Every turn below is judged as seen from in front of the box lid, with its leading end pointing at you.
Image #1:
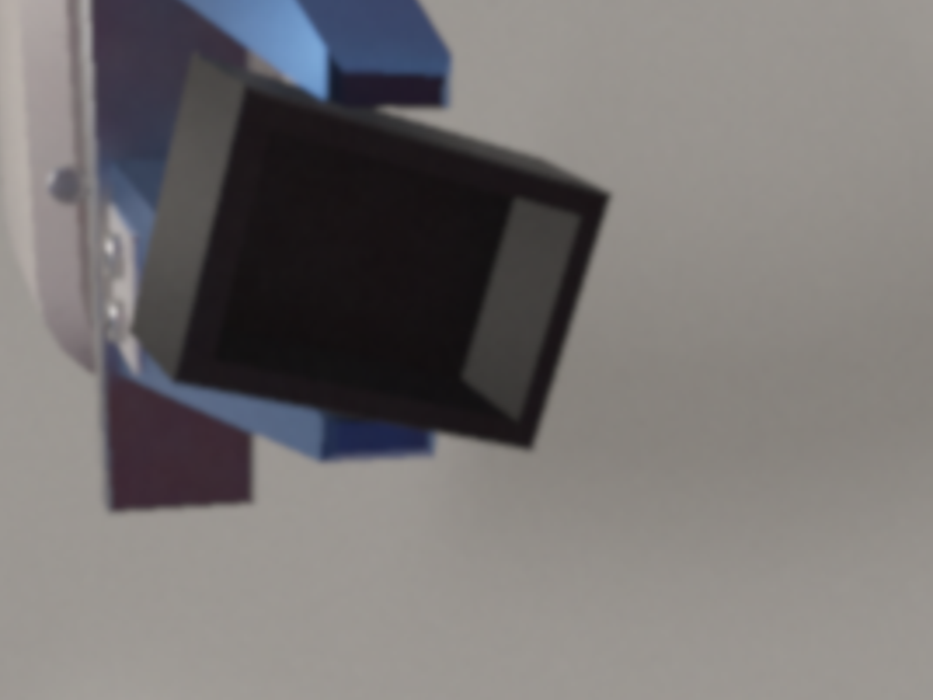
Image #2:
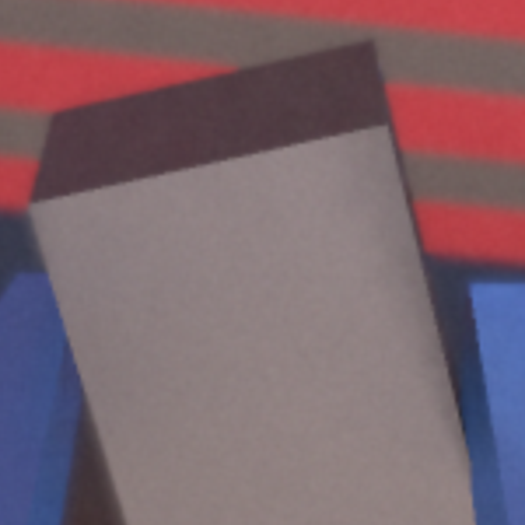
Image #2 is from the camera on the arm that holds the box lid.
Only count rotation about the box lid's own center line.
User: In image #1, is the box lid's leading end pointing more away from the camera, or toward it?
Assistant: Toward

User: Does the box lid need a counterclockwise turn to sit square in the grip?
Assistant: Yes

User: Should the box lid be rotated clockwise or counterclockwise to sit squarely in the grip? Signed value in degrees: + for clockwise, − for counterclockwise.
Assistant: -14.7
